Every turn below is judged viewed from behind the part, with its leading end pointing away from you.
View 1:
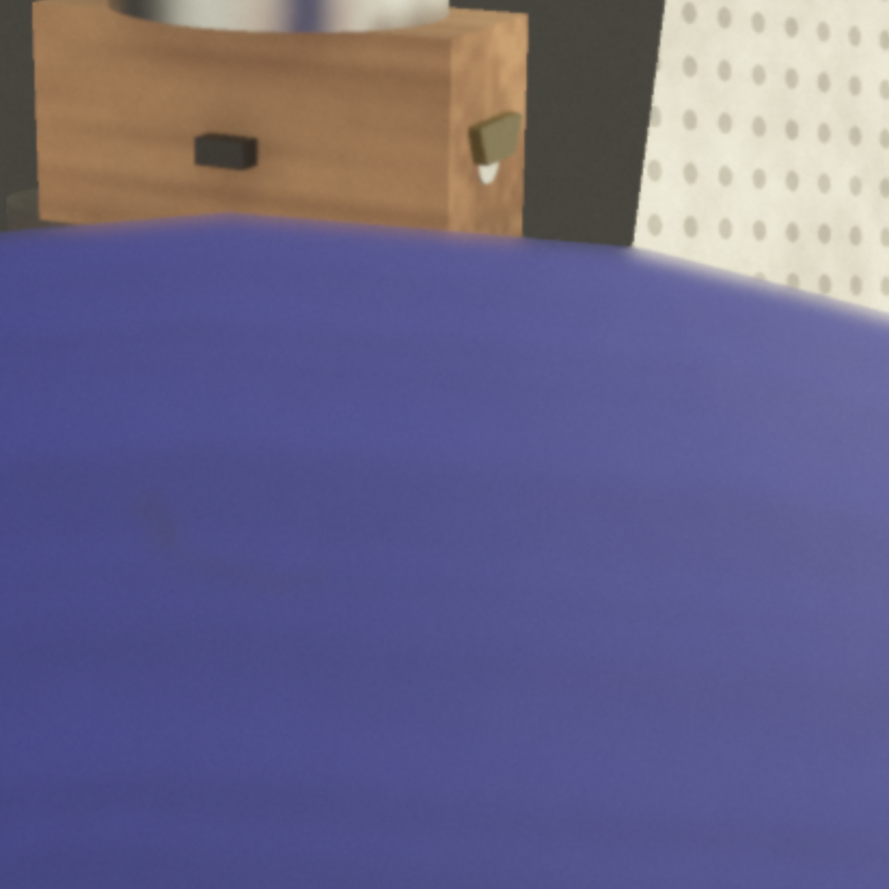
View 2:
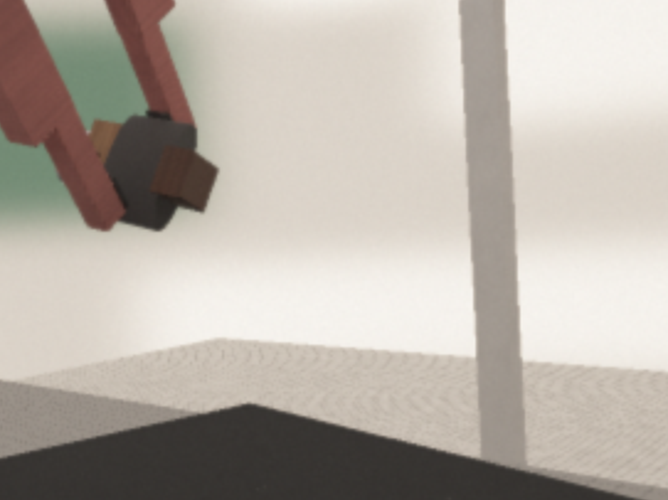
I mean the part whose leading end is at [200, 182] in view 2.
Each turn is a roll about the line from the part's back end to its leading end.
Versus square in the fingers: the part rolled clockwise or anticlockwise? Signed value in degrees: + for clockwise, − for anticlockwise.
28
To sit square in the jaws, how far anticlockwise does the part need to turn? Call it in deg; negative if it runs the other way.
28
